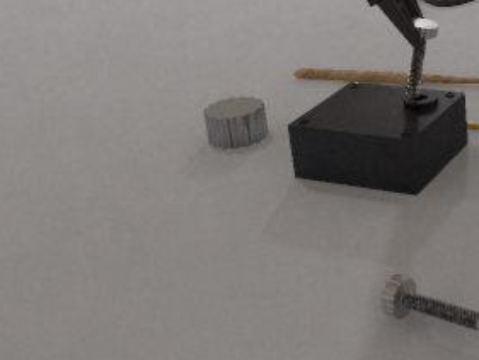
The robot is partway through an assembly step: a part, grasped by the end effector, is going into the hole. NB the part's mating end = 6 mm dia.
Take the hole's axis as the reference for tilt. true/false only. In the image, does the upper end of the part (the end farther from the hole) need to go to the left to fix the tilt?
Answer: true
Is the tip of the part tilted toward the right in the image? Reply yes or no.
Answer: no
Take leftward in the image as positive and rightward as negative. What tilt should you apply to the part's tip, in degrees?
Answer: -12.4°
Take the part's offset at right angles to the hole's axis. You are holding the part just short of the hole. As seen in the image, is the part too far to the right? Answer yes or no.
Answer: No
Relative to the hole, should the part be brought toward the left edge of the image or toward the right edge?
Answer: It should be brought toward the right edge.
